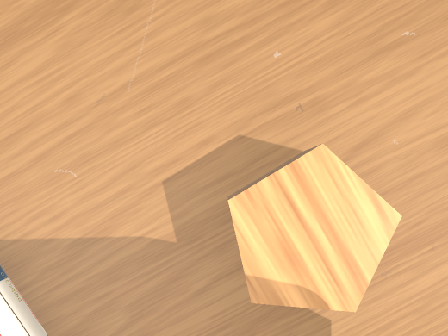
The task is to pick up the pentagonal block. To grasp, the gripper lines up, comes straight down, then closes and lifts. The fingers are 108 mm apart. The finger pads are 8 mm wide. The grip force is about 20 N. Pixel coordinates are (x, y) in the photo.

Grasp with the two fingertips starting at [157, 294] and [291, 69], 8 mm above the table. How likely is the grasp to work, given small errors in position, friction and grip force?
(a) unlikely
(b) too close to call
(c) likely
a
